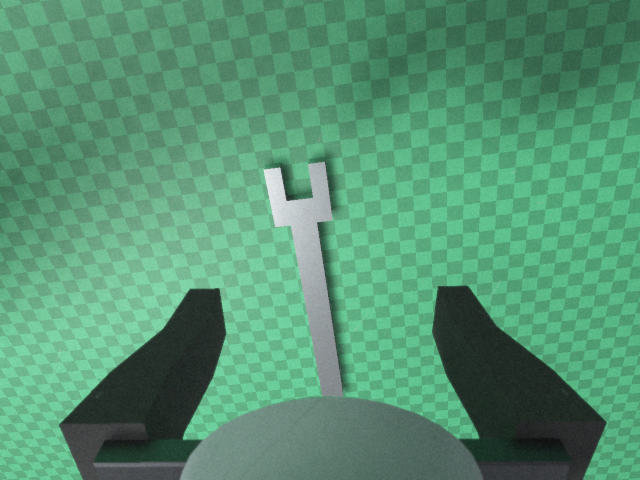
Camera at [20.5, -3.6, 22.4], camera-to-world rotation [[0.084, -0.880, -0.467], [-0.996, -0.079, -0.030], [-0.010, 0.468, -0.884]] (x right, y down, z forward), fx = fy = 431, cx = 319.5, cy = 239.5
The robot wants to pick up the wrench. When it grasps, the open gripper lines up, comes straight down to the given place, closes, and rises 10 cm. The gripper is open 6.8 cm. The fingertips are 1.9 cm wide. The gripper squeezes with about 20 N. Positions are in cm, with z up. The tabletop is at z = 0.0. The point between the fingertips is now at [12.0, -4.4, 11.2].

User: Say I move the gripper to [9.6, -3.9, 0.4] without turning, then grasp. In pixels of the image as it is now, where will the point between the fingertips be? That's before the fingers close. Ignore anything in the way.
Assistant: [314, 227]

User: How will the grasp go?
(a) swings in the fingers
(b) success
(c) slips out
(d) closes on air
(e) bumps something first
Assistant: b
